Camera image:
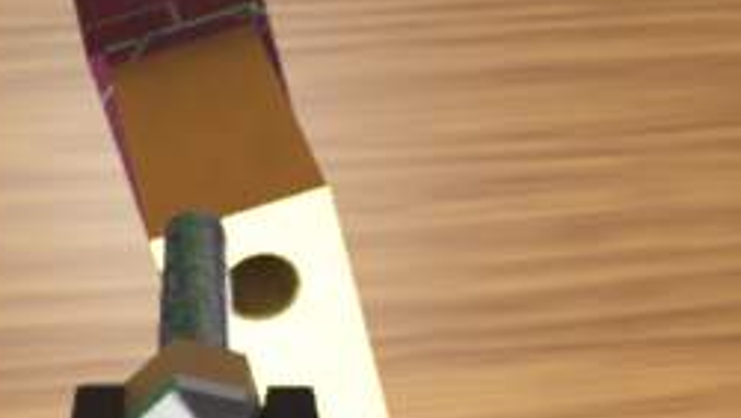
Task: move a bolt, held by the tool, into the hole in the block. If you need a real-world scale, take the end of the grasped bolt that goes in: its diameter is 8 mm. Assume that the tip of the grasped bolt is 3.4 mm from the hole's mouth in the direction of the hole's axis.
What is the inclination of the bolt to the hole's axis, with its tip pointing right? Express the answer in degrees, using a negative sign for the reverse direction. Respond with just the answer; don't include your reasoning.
+7

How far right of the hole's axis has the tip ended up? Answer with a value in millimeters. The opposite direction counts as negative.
-5.8

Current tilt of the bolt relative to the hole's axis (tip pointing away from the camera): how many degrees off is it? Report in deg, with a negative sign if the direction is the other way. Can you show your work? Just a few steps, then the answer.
Tip at (195, 238)
30 mm back along its center line: (195, 364)
If it were straight, that would be at (238, 384)
The difference has a component of 29.9 px towards the camera
At about 7.79 px/mm, that's 29.9 / 7.79 = 3.8 mm
Its rear end leans asin(3.8 / 30) = 7° that way, so its tip points away from the camera
Final answer: +7

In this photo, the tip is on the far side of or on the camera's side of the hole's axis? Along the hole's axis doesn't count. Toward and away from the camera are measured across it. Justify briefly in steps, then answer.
Tip at (195, 238), hole at (261, 287)
Gap along the axis ≈ 3.4 mm
Pushed straight in, it lands at (191, 223)
Its miss has a component of 81.9 px towards the camera
Scale that way ≈ 6.83 px/mm
Offset = 81.9 / 6.83 = 12.0 mm
Final answer: Camera's side
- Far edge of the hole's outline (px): (270, 316)
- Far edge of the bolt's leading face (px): (204, 265)
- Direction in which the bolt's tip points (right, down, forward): [0.00, -0.47, 0.88]
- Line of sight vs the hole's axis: 34°
